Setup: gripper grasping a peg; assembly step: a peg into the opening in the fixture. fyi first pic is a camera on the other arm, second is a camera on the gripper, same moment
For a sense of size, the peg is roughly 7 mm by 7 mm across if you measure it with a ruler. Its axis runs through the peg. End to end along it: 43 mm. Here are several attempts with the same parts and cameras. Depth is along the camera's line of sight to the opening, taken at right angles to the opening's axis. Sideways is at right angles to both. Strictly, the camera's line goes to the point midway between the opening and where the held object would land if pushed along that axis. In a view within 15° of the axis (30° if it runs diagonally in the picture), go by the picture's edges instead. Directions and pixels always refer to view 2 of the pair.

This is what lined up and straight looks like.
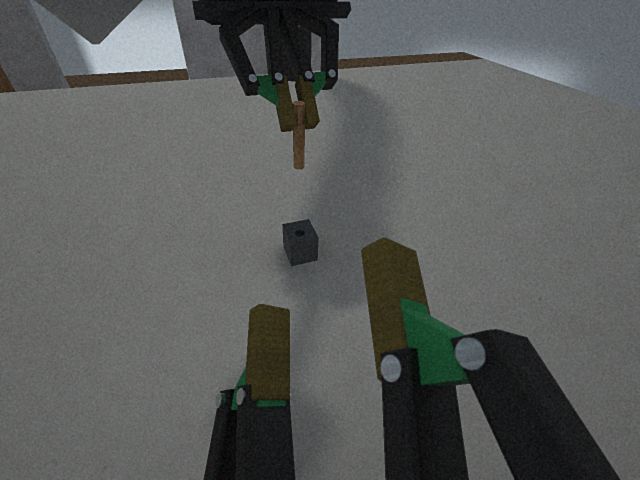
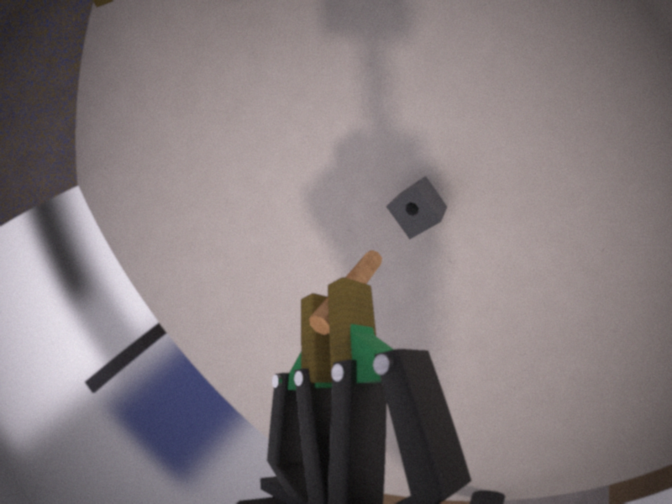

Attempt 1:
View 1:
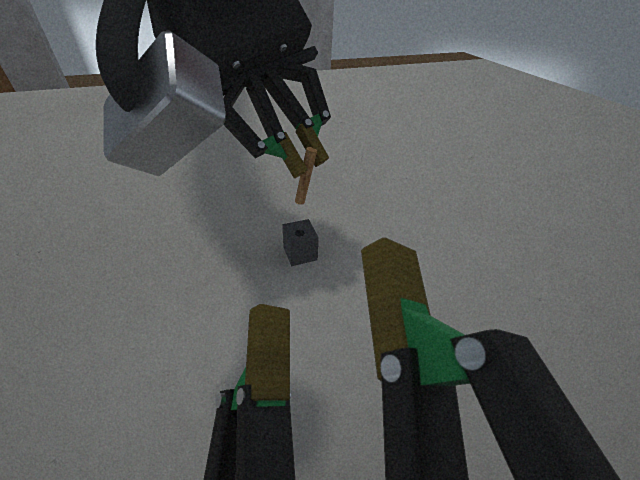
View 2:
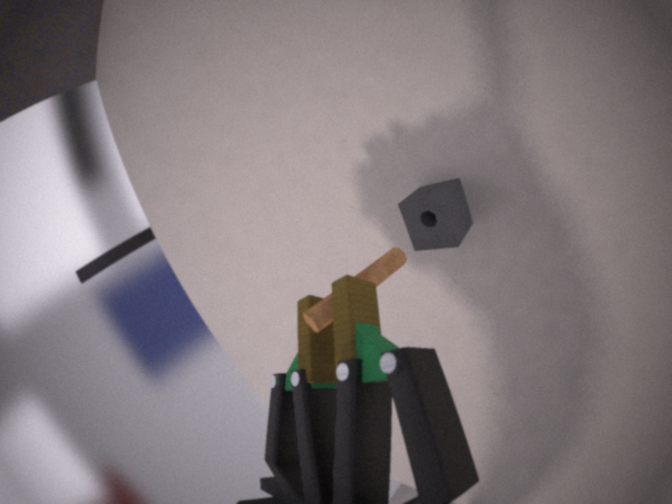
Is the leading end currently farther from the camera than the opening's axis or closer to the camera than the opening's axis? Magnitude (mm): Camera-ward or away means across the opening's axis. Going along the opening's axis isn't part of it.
2.2 mm farther
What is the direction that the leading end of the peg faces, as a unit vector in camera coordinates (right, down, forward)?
[0.75, -0.48, 0.46]
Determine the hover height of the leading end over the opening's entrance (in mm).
28.5
